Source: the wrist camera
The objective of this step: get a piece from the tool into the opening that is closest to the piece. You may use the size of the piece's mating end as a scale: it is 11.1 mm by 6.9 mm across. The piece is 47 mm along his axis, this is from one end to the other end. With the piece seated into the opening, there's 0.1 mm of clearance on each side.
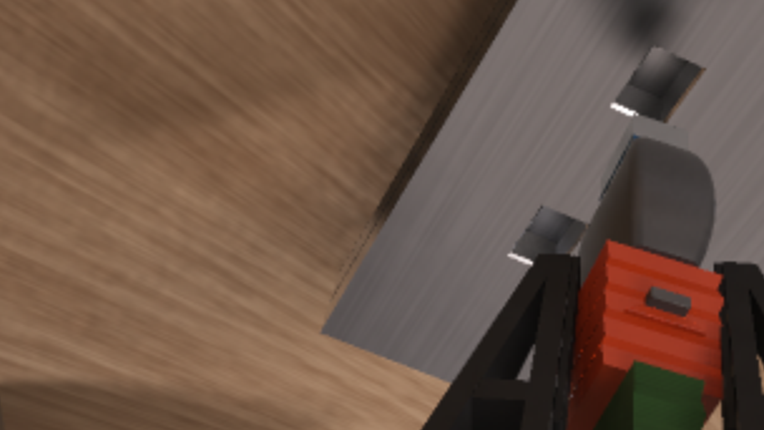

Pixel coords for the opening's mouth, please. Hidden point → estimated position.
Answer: (657, 87)
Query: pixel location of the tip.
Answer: (643, 151)
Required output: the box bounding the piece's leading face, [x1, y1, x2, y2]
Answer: [603, 113, 685, 188]
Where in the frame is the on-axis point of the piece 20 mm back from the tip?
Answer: (641, 295)
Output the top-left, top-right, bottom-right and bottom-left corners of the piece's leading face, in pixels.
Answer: (634, 113), (685, 129), (653, 188), (603, 172)
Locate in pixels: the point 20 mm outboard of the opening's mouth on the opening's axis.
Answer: (654, 210)
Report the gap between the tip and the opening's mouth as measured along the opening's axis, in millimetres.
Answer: 12 mm
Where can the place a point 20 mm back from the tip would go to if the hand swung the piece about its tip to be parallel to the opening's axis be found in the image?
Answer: (638, 295)
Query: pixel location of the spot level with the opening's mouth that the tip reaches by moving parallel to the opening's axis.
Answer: (646, 83)
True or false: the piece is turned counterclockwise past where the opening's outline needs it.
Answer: True
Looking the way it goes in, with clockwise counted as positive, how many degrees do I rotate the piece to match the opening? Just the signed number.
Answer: +6.6
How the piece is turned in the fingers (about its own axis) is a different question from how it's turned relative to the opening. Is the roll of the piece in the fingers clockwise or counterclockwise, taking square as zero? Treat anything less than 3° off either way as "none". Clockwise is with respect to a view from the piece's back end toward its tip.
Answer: clockwise
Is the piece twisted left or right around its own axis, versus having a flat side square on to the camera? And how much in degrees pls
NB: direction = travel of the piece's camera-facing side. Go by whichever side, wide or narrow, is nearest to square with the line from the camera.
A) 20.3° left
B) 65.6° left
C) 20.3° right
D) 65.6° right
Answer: C
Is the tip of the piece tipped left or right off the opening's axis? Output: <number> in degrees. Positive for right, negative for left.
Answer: -0.7
